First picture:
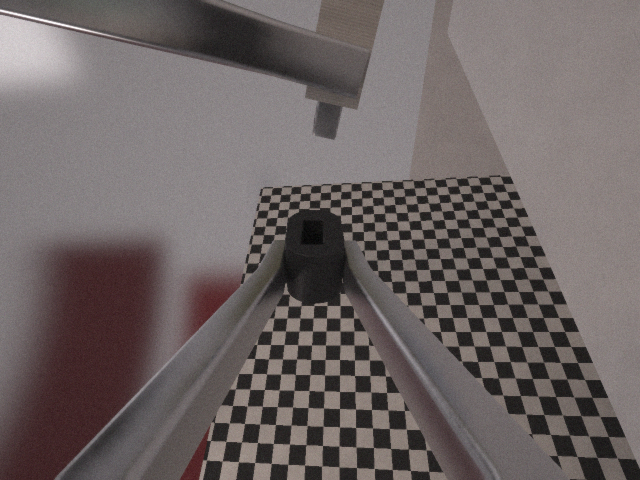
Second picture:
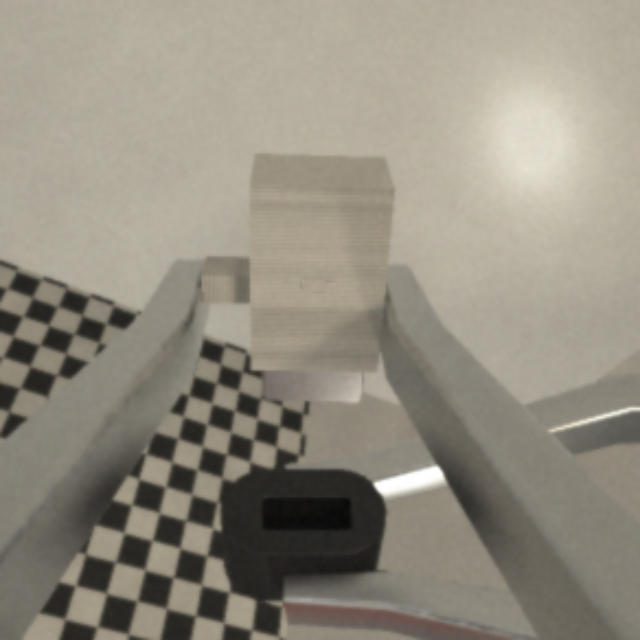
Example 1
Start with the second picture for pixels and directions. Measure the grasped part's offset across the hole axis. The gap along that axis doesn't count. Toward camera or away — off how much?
2.7 mm away from the camera.
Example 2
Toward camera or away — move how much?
2.7 mm toward the camera.
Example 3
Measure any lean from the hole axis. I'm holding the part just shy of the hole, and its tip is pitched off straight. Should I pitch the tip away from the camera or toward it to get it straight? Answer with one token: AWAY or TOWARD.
AWAY
